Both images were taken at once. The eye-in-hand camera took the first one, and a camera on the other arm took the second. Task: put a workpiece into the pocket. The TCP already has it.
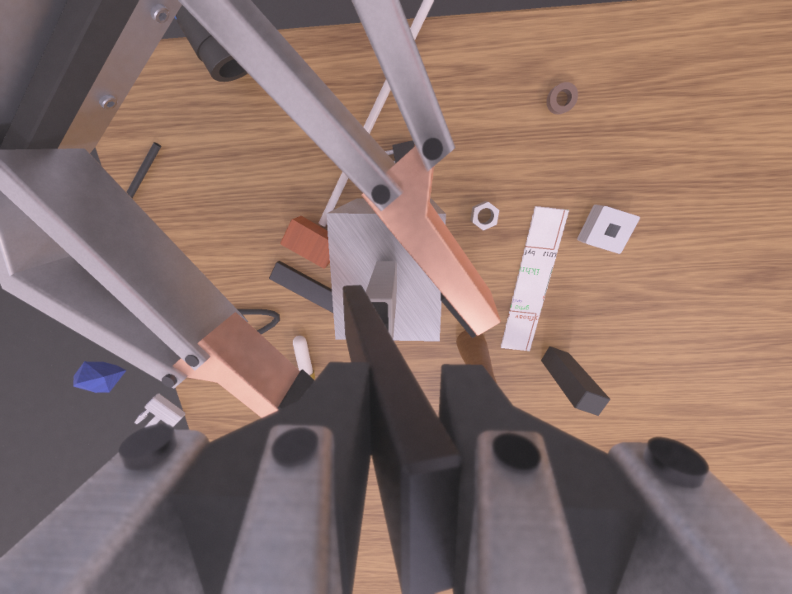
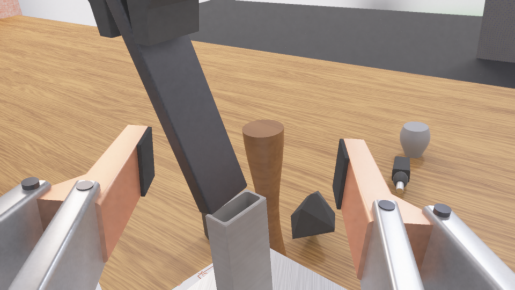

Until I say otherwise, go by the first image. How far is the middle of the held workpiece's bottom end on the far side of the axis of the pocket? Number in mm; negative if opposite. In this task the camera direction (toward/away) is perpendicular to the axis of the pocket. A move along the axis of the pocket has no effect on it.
-8.8
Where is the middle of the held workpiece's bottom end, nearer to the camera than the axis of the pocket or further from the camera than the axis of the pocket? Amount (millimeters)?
Nearer, 8.8 mm
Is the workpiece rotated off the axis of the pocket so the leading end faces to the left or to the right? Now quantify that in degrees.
Left, 13°
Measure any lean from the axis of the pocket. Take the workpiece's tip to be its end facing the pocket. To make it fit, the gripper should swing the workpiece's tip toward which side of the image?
Right
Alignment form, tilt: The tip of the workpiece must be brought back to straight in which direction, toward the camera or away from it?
The tip must be brought back 10° toward the camera.
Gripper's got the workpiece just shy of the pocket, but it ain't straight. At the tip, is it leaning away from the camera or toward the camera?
Away
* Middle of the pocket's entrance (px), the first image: (377, 325)
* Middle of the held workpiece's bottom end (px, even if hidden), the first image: (353, 310)
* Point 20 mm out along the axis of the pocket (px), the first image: (372, 352)
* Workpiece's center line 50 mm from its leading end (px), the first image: (380, 388)
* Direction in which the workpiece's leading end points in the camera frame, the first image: [-0.22, -0.24, 0.94]
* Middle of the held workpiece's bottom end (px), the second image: (224, 199)
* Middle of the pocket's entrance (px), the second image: (236, 206)
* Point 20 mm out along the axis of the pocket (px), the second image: (231, 159)
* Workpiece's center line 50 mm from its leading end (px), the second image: (165, 58)
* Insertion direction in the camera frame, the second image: [0.07, 0.89, 0.46]
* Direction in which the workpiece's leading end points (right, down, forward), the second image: [0.33, 0.88, 0.34]
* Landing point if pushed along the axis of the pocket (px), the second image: (228, 228)
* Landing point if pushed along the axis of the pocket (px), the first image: (358, 297)
